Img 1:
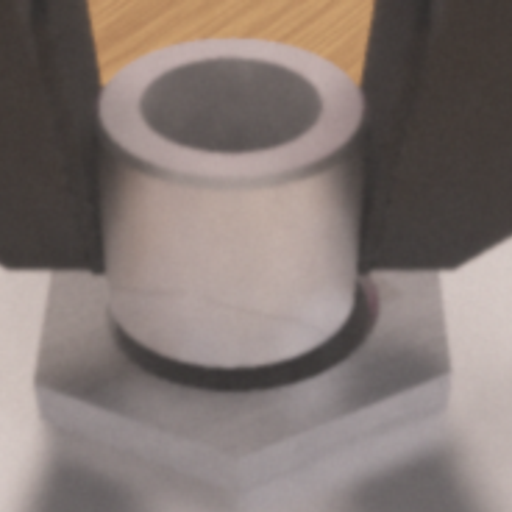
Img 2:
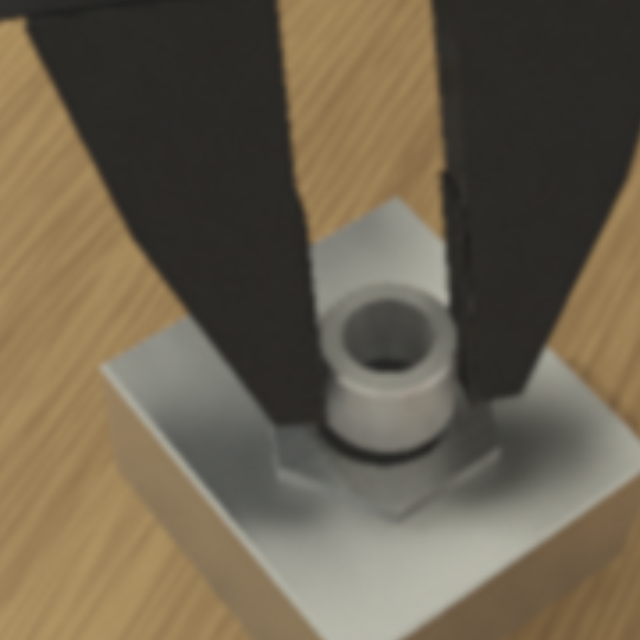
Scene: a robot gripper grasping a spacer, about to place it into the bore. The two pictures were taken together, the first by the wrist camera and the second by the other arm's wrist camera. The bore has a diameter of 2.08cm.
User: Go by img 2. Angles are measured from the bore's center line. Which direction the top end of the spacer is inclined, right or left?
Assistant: It is inclined to the left.
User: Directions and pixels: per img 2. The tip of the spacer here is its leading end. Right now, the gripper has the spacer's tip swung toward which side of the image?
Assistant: Right
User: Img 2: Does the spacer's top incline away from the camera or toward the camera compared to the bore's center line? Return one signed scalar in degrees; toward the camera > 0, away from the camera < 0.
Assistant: -0.1
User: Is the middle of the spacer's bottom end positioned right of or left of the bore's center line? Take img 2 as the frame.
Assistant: Right
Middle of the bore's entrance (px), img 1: [242, 304]
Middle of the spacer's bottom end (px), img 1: [230, 288]
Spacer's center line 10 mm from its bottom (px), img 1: [230, 164]
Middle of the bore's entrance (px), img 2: [381, 402]
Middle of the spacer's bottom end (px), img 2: [387, 394]
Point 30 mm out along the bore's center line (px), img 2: [393, 275]
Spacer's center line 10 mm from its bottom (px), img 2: [388, 354]
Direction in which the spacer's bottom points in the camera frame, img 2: [0.00, 0.53, 0.85]
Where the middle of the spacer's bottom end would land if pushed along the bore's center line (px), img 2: [386, 400]
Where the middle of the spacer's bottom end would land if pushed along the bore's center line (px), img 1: [231, 306]
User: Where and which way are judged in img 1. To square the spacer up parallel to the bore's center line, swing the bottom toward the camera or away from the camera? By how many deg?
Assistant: Toward, 0.8°
